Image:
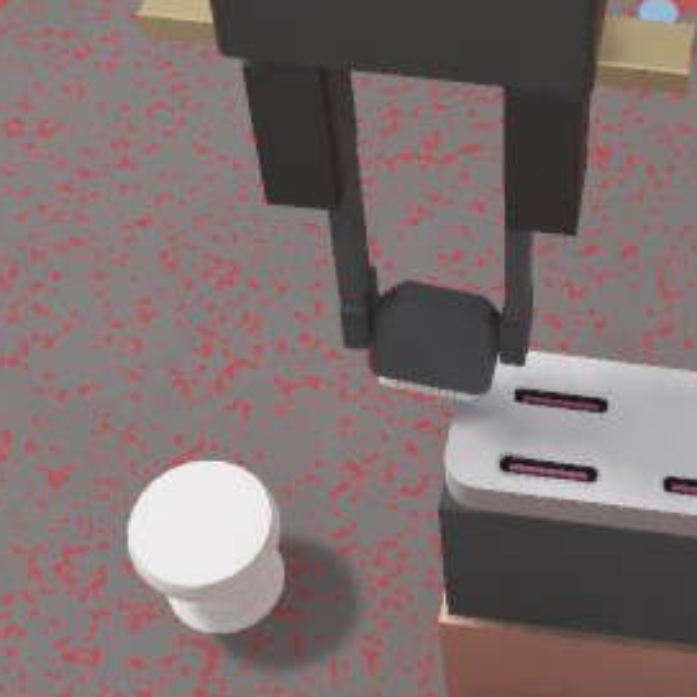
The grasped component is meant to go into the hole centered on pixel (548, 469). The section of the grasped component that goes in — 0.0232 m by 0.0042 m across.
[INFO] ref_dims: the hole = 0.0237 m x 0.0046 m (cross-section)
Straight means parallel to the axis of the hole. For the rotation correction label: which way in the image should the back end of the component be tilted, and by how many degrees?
Left, 10°
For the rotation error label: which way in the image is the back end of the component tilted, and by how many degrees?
Right, 10°
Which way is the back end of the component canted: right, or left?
It's canted right.
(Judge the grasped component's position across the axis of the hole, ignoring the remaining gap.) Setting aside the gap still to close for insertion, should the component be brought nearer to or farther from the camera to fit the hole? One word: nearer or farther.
nearer
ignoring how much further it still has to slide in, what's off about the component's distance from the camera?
it's too far
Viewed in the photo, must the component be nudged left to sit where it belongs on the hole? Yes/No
No
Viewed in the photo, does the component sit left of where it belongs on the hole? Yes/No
Yes
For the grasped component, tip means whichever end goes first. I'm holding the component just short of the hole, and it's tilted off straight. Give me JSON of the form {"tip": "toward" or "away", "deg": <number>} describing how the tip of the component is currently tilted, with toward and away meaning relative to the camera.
{"tip": "toward", "deg": 3}
